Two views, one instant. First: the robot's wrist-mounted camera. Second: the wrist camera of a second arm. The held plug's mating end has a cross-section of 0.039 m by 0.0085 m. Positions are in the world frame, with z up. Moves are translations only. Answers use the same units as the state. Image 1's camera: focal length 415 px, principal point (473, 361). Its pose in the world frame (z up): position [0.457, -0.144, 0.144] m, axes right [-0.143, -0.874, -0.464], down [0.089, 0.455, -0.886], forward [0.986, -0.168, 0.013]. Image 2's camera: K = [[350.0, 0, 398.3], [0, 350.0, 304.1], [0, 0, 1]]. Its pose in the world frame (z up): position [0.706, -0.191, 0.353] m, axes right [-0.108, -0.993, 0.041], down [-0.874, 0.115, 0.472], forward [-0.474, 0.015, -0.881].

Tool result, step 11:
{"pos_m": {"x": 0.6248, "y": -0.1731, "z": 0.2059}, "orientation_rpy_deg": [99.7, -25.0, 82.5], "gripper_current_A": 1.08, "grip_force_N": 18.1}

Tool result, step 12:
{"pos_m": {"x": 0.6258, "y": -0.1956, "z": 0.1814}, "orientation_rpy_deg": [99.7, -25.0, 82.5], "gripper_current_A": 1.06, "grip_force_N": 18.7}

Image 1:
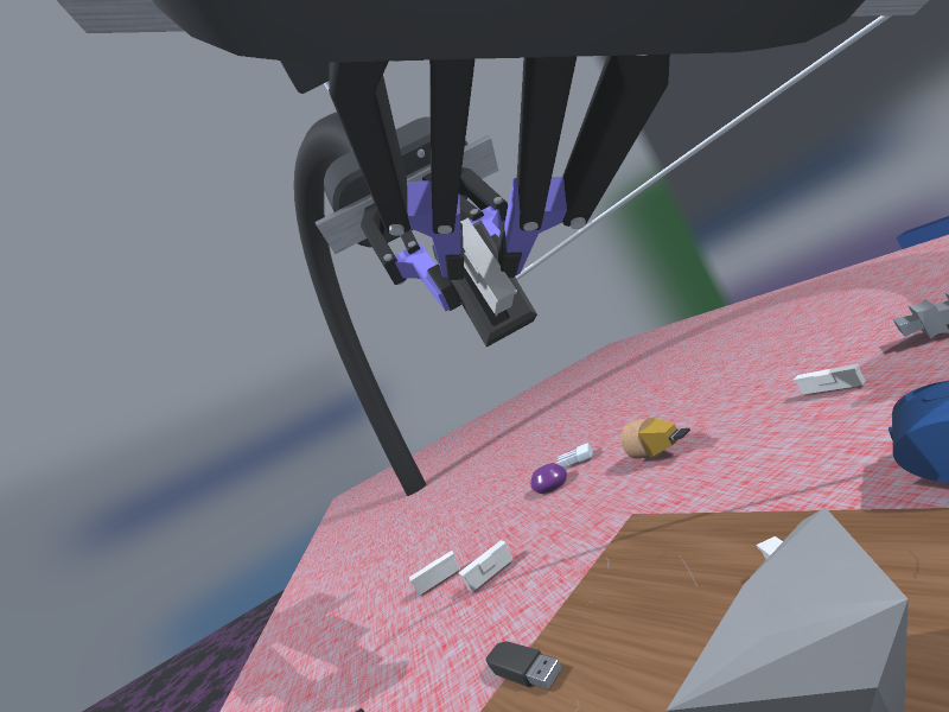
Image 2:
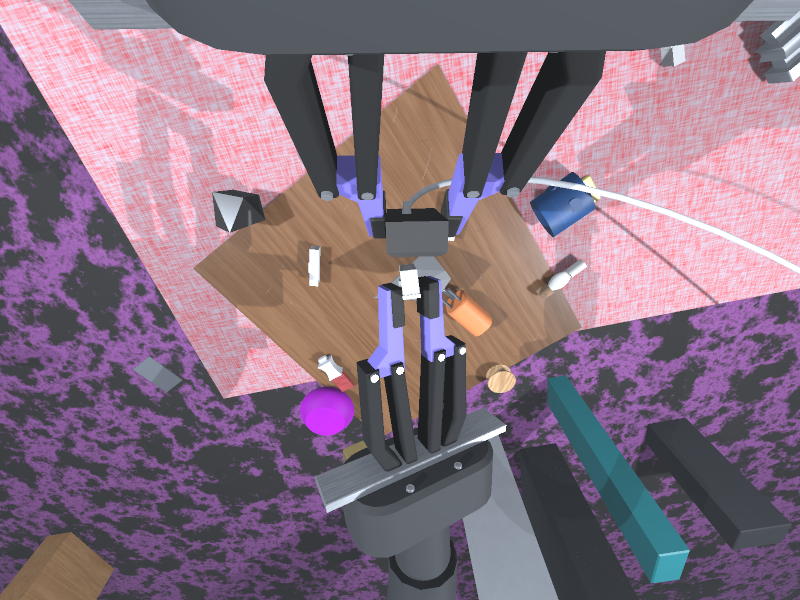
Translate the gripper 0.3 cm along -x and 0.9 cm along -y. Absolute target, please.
{"x": 0.6228, "y": -0.2046, "z": 0.1814}
